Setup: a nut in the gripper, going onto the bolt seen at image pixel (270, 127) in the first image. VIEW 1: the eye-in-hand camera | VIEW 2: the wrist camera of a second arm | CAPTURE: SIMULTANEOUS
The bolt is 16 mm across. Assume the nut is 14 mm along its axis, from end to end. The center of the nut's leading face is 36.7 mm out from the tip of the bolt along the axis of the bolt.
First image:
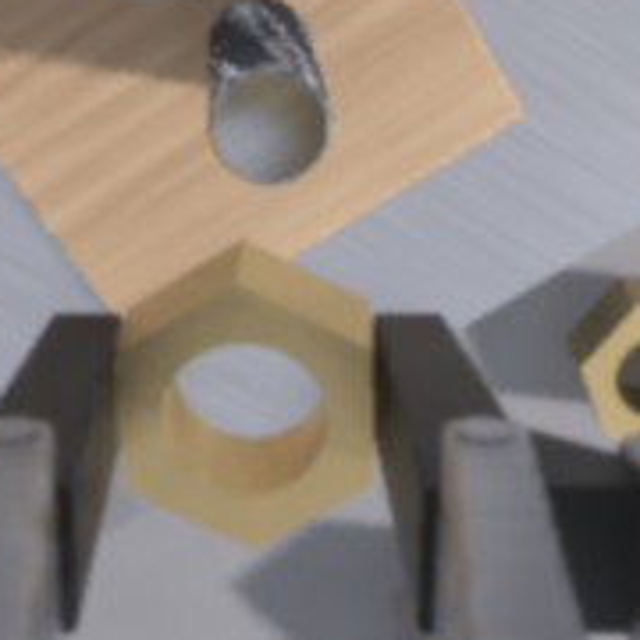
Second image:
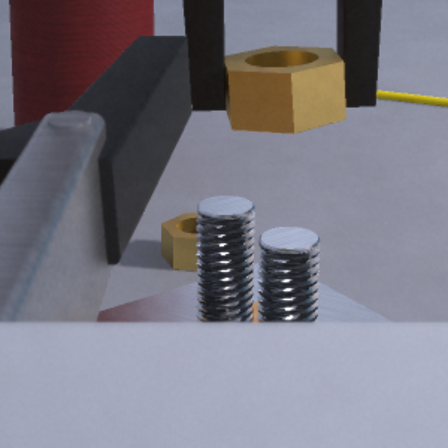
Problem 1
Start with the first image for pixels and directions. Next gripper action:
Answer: Tilt the nut's back end 4° right, pivoting on its leading end. Move the nut 5 mm right and 16 mm to the near side. Then slide it straight on.
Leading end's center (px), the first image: (251, 367)
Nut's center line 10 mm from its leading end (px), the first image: (246, 406)
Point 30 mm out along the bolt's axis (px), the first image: (280, 203)
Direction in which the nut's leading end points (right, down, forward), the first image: [0.05, -0.41, 0.91]
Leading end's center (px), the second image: (285, 116)
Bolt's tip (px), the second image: (289, 237)
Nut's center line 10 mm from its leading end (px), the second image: (282, 74)
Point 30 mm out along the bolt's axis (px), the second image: (292, 124)
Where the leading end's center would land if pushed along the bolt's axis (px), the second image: (281, 264)
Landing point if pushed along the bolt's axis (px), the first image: (244, 249)
